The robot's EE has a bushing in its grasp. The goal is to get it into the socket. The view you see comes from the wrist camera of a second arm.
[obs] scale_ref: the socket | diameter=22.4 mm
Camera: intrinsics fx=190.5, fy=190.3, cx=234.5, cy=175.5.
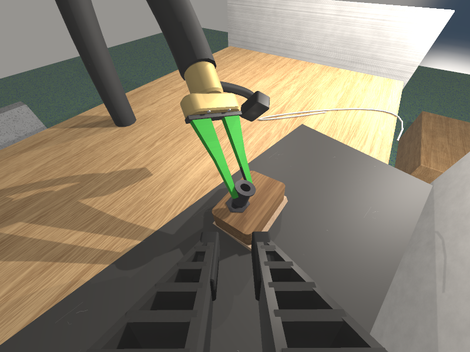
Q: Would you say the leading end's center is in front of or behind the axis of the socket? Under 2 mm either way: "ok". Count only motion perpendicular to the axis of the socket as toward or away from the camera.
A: In front
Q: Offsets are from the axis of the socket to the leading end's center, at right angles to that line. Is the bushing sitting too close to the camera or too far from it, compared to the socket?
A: Too close
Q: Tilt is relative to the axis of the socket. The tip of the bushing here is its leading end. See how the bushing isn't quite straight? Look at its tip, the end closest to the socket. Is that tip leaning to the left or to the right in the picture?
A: Left
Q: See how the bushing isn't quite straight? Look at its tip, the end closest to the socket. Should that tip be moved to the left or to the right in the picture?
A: Right
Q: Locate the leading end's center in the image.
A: [239, 200]
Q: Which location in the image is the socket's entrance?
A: [237, 203]
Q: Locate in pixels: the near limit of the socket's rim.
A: [238, 208]
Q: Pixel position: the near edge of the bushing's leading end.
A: [240, 206]
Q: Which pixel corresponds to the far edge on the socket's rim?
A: [236, 197]
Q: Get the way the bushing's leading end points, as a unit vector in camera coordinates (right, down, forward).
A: [-0.26, 0.72, 0.65]
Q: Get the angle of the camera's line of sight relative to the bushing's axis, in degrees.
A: 43
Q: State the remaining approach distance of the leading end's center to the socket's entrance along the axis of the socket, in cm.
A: 1.36 cm
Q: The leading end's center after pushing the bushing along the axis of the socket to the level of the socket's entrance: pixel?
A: [240, 206]
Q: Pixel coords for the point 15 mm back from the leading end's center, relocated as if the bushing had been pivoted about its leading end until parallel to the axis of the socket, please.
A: [238, 194]
